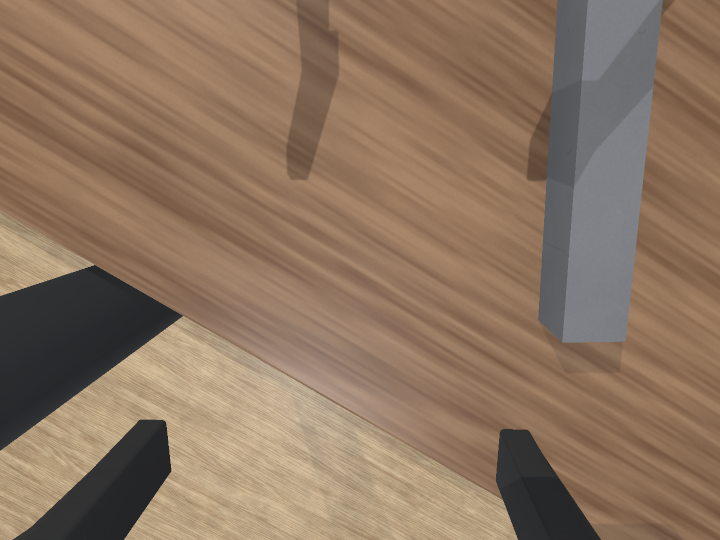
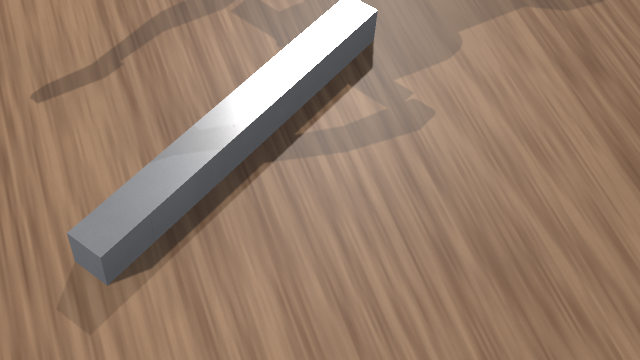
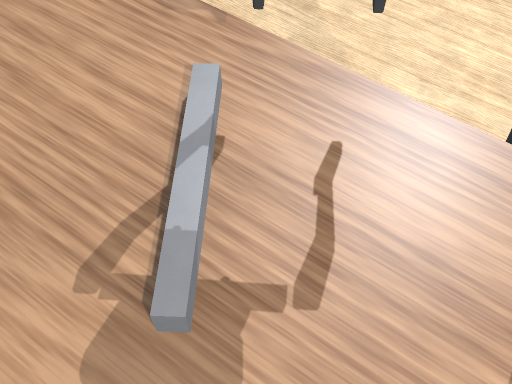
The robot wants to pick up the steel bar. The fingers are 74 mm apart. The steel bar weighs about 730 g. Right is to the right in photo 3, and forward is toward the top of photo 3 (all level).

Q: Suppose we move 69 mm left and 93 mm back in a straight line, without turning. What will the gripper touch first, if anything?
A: Nothing
